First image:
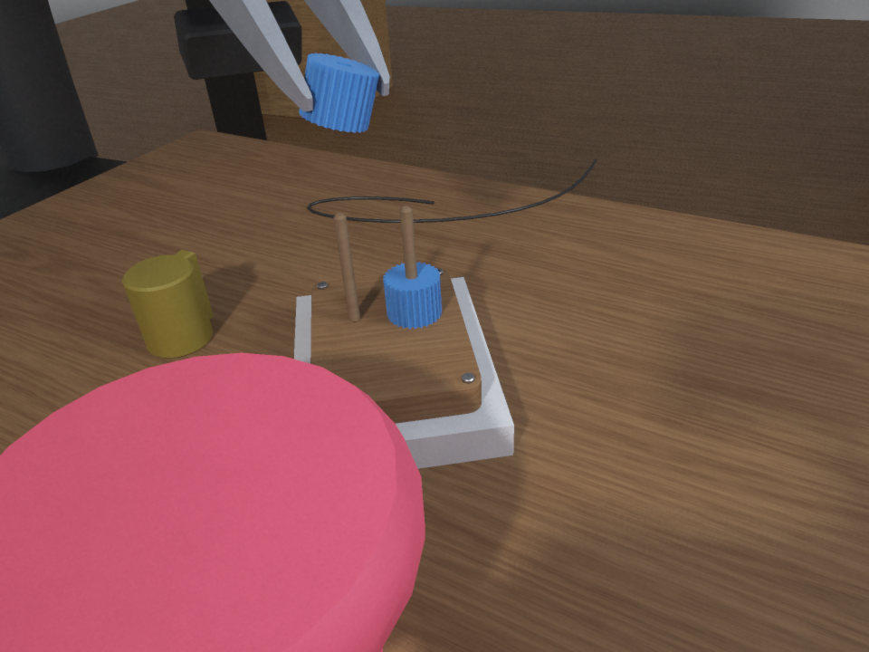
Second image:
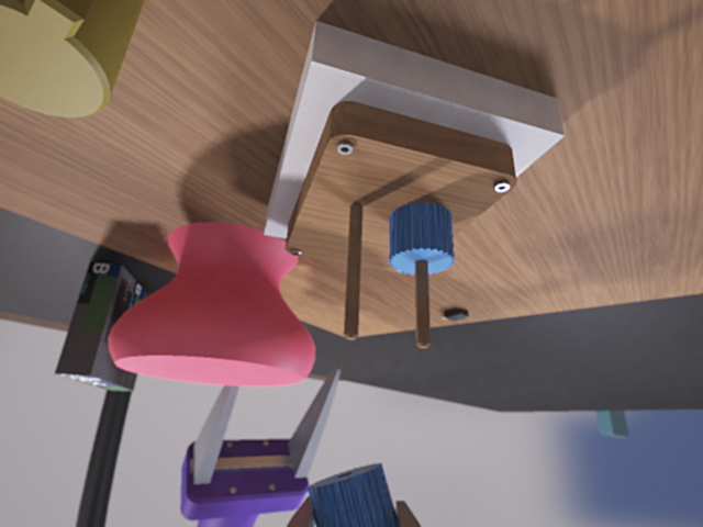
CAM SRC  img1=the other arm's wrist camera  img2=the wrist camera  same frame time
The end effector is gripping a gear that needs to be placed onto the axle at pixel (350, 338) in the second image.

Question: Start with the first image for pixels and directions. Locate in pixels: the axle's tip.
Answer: (339, 214)
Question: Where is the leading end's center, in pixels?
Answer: (333, 120)
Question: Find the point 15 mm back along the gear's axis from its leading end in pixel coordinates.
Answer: (341, 77)
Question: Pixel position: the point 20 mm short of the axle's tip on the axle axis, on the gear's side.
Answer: (332, 168)
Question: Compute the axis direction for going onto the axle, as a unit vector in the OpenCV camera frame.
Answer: [0.05, 0.81, 0.58]
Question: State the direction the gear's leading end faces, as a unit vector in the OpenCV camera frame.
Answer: [-0.25, 0.84, 0.48]
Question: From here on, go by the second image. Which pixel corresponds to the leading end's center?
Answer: (345, 475)
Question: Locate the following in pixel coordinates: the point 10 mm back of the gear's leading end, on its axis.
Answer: (353, 508)
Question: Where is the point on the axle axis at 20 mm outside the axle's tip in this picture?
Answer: (348, 399)
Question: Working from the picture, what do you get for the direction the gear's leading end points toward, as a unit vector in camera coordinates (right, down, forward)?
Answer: [-0.27, -0.90, 0.34]
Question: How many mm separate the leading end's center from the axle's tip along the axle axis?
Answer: 42 mm
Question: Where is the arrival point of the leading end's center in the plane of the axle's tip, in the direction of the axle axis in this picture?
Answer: (350, 345)
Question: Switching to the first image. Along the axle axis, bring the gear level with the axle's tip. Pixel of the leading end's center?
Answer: (348, 225)
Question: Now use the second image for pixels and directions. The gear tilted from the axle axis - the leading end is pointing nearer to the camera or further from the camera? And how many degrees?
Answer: Nearer, 2°
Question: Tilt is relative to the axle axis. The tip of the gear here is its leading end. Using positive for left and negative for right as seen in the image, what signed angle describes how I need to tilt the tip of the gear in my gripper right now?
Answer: -18°
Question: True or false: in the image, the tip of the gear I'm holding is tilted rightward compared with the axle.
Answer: False
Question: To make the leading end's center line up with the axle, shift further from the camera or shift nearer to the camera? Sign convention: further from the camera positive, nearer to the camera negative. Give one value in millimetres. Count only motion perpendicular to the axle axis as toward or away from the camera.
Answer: -11
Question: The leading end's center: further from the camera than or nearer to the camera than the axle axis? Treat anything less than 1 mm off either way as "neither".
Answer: Further
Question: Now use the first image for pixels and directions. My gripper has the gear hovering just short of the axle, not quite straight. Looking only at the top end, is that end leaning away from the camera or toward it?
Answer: Away from the camera.
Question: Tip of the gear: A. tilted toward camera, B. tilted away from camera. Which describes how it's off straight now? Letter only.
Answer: A
